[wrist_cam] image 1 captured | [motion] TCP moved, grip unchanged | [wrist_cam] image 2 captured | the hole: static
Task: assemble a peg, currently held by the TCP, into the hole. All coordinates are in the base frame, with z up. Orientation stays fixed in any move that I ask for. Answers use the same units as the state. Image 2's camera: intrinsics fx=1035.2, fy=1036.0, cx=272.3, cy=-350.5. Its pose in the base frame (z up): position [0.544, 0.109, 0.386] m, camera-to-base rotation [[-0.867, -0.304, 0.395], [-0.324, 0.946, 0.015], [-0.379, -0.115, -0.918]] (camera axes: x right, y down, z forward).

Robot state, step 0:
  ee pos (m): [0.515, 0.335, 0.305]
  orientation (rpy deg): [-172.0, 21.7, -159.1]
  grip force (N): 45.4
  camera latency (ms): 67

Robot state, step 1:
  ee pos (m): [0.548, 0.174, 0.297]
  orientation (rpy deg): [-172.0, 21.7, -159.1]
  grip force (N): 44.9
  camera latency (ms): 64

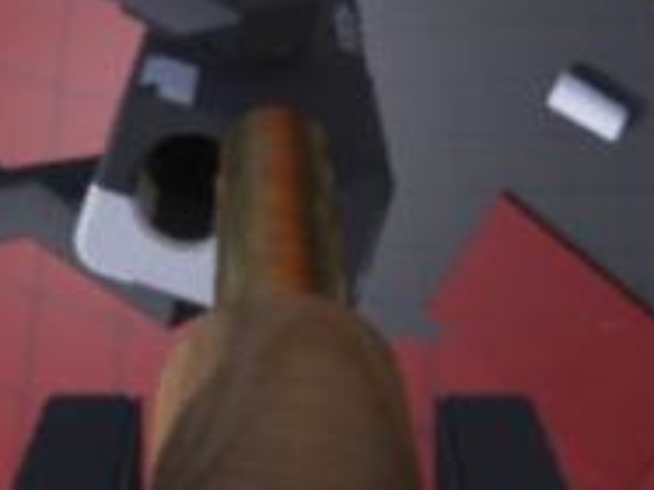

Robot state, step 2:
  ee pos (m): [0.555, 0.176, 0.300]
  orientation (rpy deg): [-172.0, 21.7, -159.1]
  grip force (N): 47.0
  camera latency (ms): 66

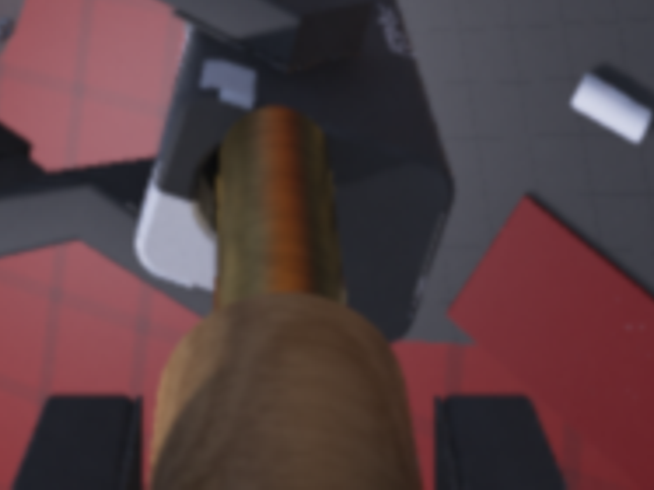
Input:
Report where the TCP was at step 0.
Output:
[0.515, 0.335, 0.305]
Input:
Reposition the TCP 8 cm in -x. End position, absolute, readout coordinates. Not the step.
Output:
[0.475, 0.176, 0.300]
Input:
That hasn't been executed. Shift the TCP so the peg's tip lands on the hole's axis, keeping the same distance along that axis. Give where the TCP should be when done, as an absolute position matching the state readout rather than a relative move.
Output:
[0.556, 0.182, 0.300]
